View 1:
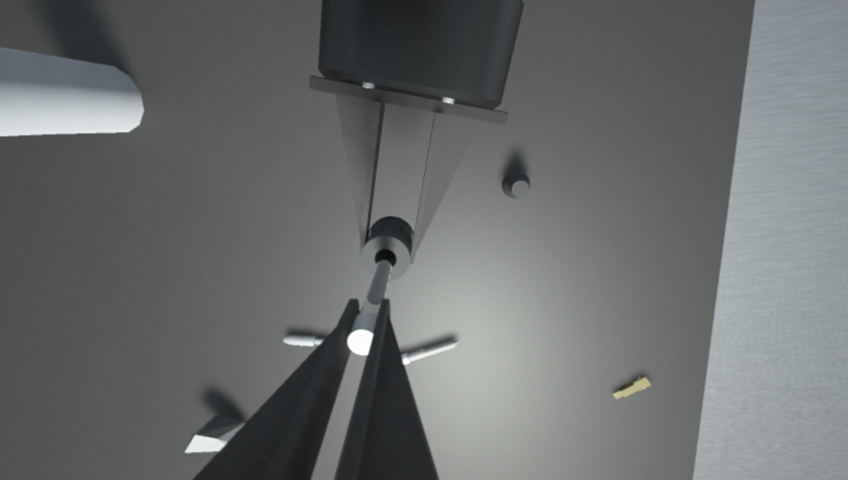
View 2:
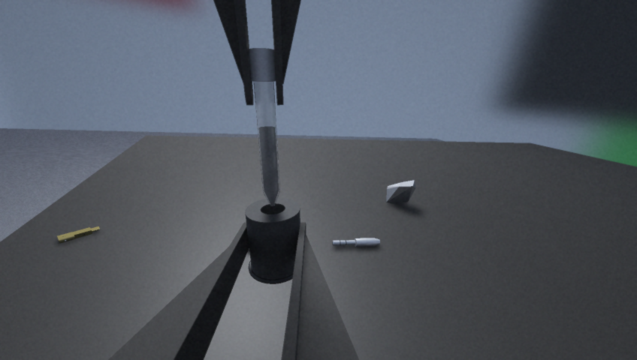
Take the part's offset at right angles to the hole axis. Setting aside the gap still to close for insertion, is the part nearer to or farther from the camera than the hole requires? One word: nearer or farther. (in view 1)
farther

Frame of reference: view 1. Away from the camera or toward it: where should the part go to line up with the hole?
Toward it
